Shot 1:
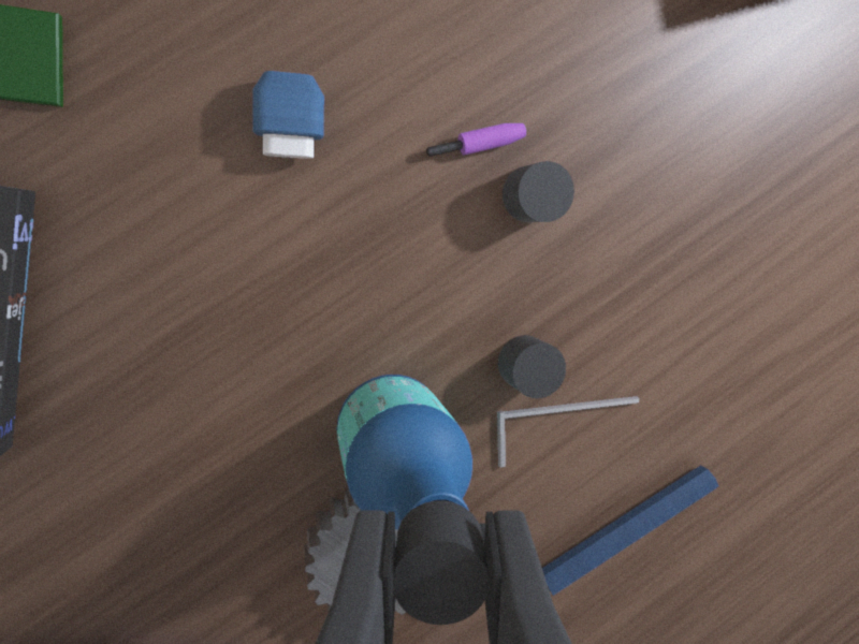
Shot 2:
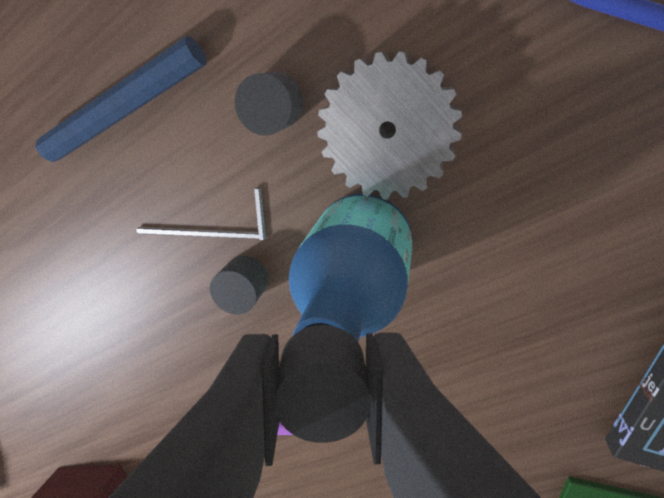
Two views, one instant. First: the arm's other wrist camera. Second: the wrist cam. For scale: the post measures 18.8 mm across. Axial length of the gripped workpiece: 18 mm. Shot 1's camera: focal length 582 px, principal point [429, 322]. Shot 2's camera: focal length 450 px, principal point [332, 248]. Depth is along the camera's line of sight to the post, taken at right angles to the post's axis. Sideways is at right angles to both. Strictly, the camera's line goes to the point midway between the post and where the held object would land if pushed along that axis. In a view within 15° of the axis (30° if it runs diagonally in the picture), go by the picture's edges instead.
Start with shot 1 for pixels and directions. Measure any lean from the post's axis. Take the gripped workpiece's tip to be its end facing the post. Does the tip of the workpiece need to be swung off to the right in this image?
No.
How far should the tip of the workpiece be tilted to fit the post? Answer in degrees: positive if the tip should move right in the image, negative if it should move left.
-13°
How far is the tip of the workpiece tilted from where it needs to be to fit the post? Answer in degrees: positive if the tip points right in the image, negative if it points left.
+13°
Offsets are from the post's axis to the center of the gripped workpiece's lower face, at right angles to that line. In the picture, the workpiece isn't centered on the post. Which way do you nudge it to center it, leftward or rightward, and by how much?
Rightward, 1.2 mm
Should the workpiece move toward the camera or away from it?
away
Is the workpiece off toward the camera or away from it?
toward
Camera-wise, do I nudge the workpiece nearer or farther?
farther
